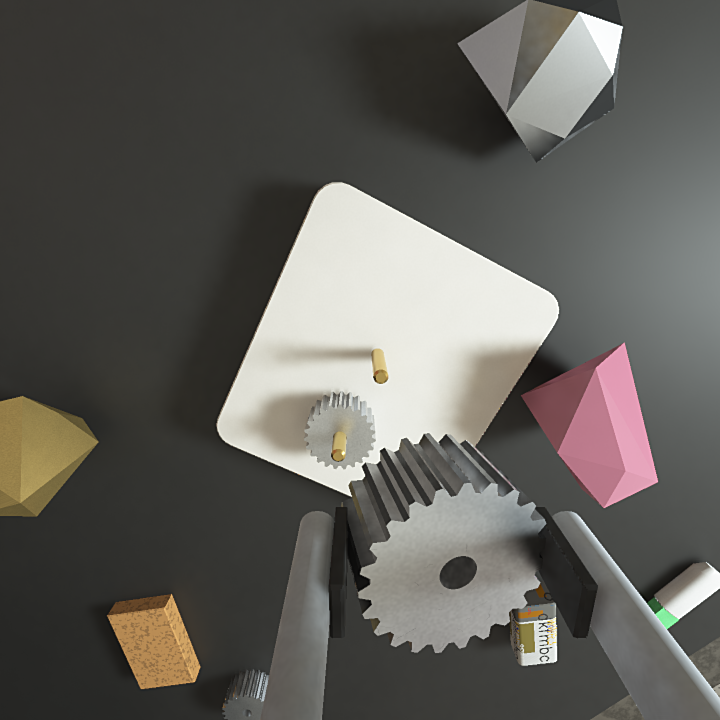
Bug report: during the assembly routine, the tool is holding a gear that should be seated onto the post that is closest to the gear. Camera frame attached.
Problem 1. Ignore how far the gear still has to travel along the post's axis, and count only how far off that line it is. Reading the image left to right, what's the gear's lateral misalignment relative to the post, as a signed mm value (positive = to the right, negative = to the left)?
+4.4 mm
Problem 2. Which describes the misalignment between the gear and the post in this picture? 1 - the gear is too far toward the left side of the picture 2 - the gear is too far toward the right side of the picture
2
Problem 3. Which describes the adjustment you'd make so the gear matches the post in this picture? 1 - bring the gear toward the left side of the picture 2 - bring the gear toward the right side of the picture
1
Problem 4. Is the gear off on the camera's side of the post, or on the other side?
the camera's side
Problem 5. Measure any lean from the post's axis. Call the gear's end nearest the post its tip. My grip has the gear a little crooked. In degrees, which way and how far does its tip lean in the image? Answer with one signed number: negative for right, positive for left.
12.3°
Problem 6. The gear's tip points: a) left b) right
a
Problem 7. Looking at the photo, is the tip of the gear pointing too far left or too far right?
It's pointing too far left.
